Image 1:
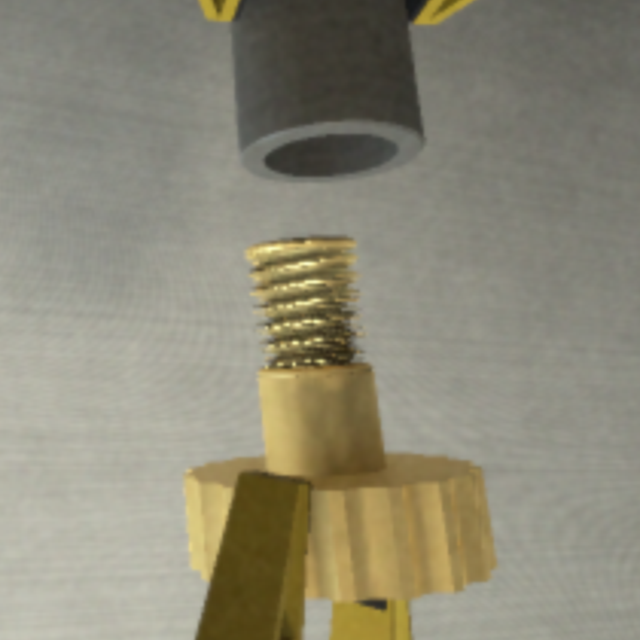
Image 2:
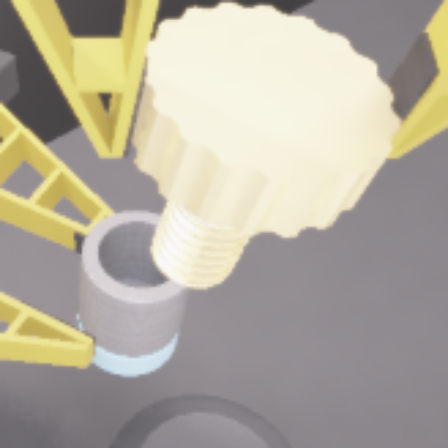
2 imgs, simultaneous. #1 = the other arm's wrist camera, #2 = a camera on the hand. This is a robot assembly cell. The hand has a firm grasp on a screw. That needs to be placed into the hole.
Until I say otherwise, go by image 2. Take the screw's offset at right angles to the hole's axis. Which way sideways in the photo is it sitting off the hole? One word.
right
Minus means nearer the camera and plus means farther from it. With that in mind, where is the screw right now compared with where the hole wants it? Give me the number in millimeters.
-5.2 mm
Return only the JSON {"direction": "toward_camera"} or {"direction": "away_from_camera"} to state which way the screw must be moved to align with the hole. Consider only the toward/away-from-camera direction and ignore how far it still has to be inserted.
{"direction": "away_from_camera"}
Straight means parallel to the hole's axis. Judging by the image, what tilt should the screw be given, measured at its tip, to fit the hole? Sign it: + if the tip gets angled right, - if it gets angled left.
7°
